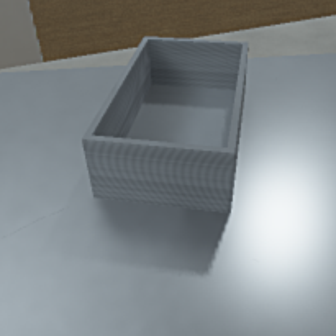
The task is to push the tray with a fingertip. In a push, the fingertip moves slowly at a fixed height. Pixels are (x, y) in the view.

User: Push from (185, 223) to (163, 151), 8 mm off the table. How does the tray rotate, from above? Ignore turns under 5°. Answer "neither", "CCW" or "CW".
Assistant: CW

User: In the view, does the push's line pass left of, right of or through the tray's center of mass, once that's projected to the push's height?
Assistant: Left of it

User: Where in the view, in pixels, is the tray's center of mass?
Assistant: (180, 117)
